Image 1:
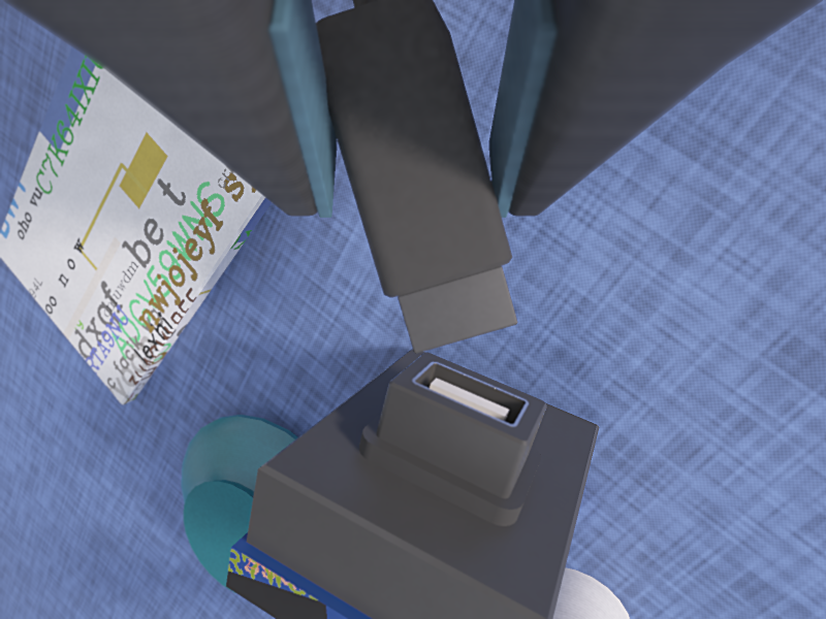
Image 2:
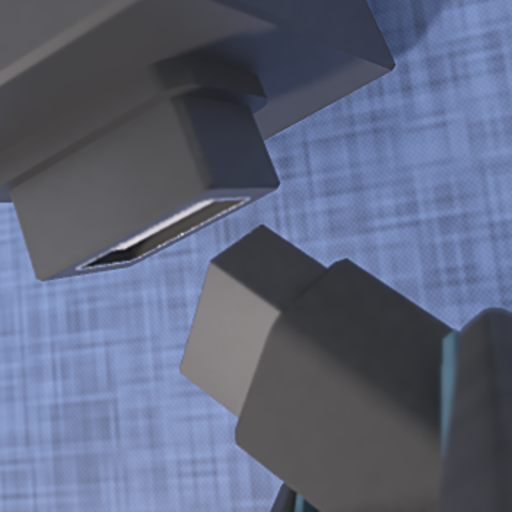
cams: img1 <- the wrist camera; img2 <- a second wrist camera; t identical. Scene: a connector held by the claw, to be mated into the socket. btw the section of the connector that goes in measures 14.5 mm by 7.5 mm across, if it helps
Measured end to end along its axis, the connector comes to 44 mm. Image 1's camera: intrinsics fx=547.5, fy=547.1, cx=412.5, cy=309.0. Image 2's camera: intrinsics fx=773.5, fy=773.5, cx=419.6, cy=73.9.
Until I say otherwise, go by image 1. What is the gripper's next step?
Tilt the connector's tail end 32° right and 11° towards the camera, pivoting on its leading end. Twist it 24° clockwise, as seen from its tail end. Move the connector 3.3 mm right. Then guide it straight in.
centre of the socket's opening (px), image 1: [471, 391]
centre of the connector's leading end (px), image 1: [464, 335]
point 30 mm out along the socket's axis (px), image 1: [535, 189]
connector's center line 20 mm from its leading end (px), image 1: [424, 197]
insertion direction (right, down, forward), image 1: [-0.23, 0.90, 0.37]
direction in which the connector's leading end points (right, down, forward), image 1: [0.28, 0.95, 0.09]
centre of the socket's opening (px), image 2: [165, 232]
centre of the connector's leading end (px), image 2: [219, 296]
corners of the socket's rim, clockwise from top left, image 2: [77, 268], [203, 200], [249, 198], [132, 260]
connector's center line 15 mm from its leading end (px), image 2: [347, 390]
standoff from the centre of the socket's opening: 8.0 mm
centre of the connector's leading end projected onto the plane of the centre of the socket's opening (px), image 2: [190, 218]
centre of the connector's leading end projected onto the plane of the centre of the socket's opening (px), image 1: [449, 383]

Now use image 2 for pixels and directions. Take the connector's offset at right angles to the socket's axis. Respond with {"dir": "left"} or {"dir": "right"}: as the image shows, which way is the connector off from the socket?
{"dir": "right"}

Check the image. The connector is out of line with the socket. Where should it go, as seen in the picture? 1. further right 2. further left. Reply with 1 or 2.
2
